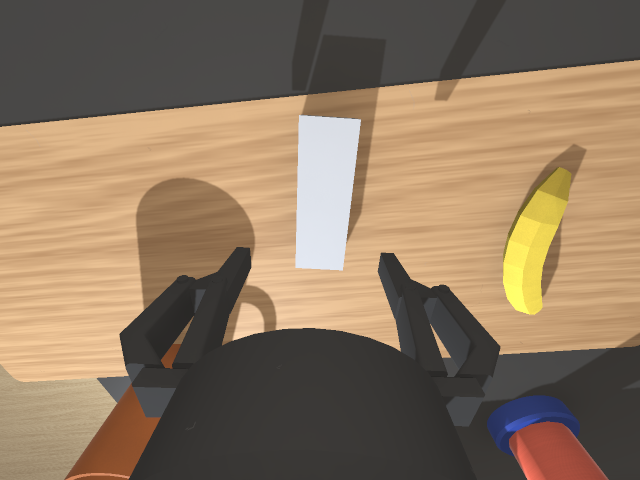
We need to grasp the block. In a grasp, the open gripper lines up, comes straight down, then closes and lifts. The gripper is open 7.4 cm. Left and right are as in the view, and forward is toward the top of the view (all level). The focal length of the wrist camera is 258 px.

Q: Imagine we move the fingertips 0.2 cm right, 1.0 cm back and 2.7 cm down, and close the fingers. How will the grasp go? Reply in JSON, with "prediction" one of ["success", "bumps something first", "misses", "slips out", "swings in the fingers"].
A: {"prediction": "misses"}
